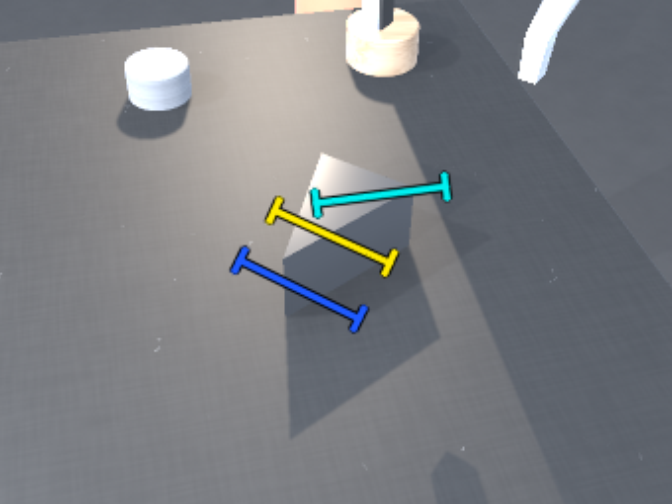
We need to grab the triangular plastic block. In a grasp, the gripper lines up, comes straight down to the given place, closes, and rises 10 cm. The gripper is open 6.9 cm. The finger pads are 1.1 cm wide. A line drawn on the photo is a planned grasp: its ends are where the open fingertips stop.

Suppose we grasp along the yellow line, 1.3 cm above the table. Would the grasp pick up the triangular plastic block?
Yes.
